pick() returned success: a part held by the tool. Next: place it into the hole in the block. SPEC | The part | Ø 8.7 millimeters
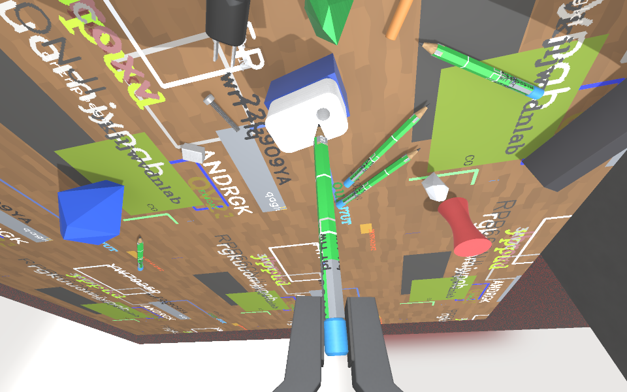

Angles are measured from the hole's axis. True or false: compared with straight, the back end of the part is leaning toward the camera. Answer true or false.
false

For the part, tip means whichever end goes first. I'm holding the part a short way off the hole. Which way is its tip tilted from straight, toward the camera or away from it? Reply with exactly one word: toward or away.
toward

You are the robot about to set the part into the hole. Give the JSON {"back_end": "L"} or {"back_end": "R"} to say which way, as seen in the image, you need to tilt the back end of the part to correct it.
{"back_end": "L"}

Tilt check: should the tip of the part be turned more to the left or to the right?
right

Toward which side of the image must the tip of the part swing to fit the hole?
Right

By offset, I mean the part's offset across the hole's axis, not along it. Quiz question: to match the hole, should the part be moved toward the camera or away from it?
Away from it

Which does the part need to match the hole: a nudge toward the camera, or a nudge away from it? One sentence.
It needs a nudge away from the camera.

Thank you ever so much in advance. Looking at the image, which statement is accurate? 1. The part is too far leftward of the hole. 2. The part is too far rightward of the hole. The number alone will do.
1
